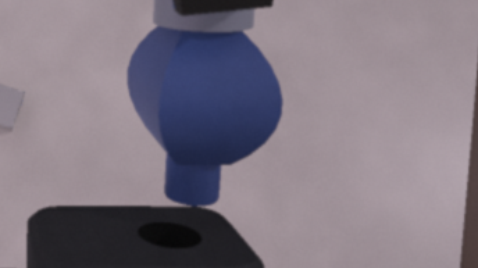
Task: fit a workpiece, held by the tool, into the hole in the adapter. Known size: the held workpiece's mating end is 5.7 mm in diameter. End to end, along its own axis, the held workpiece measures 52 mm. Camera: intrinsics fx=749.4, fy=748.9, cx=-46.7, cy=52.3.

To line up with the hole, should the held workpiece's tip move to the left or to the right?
Left

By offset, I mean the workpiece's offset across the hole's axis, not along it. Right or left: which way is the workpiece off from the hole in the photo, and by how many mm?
Right, 2.0 mm

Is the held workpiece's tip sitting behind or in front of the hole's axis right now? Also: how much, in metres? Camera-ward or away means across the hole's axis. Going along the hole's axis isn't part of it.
Behind, 0.0036 m

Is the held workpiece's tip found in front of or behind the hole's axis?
Behind
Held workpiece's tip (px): (191, 196)
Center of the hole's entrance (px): (169, 234)
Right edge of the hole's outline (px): (202, 238)
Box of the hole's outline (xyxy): [137, 222, 201, 248]
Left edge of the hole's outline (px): (137, 230)
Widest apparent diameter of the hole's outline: 65 px
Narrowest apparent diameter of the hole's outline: 26 px
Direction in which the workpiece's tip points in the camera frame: [0.00, 0.98, 0.20]
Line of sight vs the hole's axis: 66°
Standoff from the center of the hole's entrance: 0.0031 m
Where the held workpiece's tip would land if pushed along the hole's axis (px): (189, 223)
